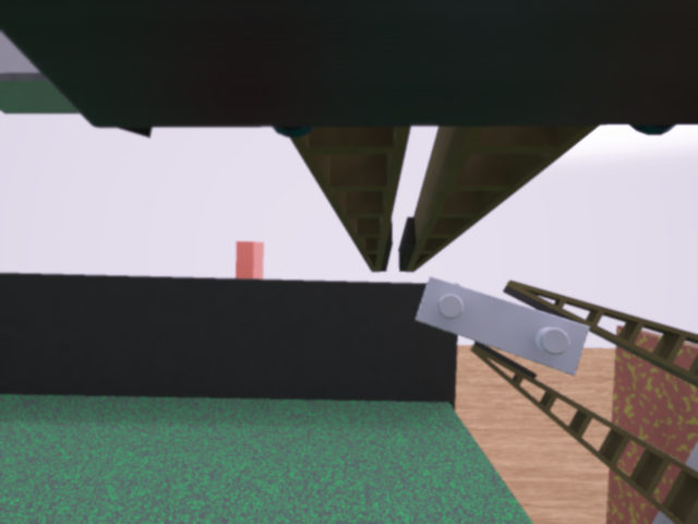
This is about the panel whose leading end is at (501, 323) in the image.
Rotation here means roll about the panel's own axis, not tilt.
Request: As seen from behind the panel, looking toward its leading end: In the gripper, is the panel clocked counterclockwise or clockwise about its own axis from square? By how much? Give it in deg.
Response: 11° clockwise
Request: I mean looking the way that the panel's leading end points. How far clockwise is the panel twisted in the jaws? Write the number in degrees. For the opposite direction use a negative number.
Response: 11
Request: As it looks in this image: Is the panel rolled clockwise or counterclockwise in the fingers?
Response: Counterclockwise
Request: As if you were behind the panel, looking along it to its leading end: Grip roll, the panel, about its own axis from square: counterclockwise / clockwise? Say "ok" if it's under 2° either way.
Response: Clockwise
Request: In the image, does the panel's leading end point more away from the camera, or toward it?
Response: Toward
